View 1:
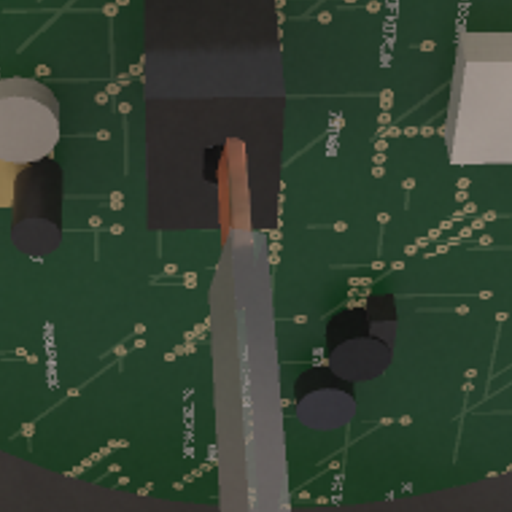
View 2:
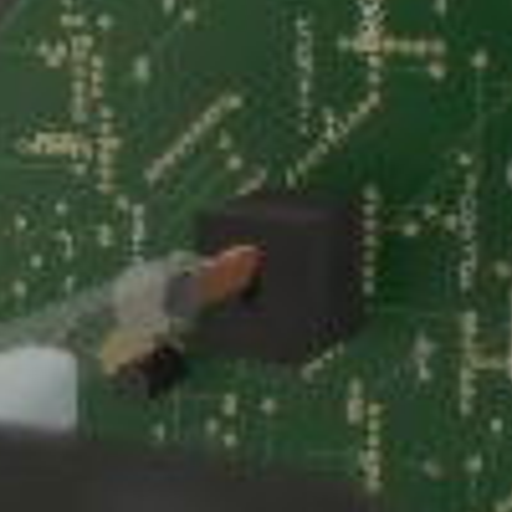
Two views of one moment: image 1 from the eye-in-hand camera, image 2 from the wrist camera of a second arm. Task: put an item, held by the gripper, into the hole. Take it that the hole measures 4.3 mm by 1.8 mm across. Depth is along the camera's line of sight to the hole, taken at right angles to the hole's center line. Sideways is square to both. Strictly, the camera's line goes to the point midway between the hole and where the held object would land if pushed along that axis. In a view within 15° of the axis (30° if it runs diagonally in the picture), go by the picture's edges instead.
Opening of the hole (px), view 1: (213, 165)
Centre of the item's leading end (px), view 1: (229, 146)
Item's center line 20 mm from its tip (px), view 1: (241, 321)
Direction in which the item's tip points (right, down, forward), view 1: [-0.02, -0.76, 0.65]
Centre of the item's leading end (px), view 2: (252, 259)
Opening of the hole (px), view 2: (248, 289)
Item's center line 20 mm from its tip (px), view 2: (155, 304)
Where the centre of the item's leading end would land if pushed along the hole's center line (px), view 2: (260, 256)
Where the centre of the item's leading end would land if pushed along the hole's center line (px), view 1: (228, 132)
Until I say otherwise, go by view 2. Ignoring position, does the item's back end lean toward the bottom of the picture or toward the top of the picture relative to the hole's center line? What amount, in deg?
0.0°
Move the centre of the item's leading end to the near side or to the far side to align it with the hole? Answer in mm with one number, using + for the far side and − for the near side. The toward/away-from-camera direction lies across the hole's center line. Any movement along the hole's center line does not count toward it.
2.5
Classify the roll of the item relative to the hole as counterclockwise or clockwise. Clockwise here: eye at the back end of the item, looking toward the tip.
Clockwise
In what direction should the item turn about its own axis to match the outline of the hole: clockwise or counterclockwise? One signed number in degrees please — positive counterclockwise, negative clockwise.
13.2
